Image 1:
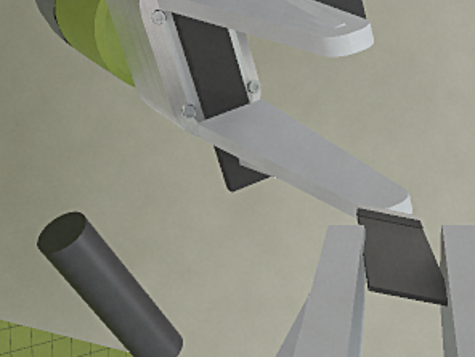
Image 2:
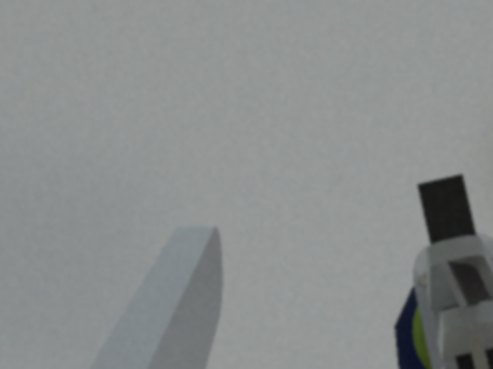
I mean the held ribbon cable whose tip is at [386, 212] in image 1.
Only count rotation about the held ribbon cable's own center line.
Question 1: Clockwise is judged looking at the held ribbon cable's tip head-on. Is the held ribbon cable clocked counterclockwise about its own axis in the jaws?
yes
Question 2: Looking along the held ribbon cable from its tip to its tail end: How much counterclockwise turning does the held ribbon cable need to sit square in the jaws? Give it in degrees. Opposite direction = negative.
-12
